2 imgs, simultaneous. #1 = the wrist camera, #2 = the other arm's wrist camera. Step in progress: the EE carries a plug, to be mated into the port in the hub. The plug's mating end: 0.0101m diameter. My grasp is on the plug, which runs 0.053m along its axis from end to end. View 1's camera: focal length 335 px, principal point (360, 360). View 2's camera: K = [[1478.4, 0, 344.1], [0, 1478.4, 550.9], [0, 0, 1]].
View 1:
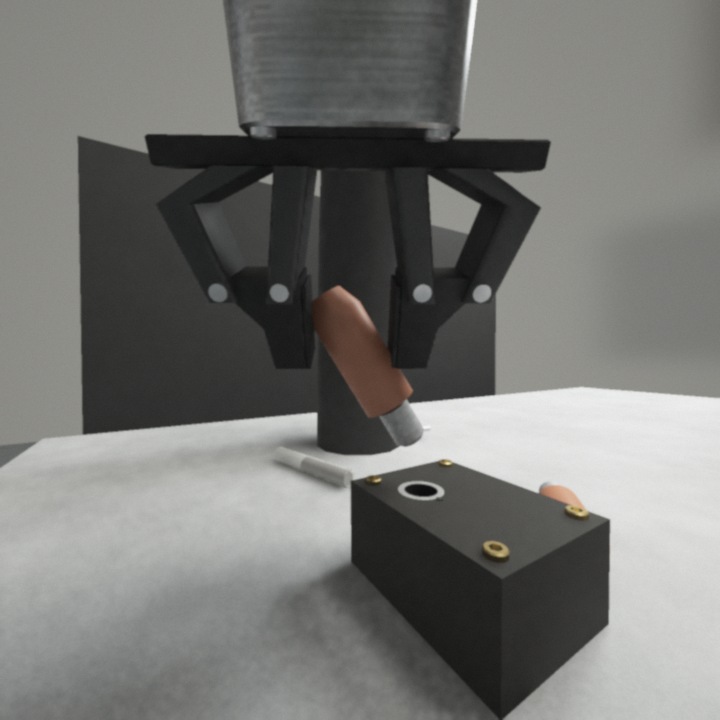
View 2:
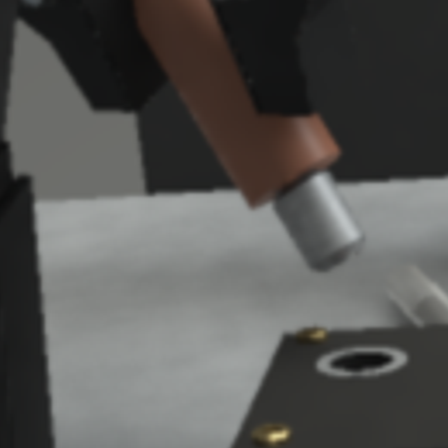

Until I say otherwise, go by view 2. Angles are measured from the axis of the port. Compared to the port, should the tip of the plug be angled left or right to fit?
Left.
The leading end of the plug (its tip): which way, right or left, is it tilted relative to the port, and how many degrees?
Right, 26.9°
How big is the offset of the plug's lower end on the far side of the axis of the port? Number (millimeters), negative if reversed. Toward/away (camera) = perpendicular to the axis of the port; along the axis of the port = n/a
2
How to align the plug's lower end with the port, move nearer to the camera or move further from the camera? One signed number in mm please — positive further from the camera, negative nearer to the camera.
-2
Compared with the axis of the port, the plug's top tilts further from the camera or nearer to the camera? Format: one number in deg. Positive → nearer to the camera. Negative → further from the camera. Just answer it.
-16.9
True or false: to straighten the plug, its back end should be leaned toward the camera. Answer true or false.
true
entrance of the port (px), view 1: (420, 490)
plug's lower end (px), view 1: (412, 440)
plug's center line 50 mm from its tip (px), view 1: (329, 302)
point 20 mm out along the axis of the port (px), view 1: (421, 426)
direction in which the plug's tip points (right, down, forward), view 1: [0.52, 0.85, 0.09]
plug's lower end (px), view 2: (343, 260)
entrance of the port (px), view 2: (361, 361)
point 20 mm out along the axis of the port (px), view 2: (351, 234)
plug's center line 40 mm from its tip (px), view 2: (204, 30)
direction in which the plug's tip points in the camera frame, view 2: [0.52, 0.84, 0.11]
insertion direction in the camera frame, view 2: [0.08, 0.91, 0.42]
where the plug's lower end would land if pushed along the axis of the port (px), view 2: (351, 358)
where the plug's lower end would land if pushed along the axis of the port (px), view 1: (412, 489)
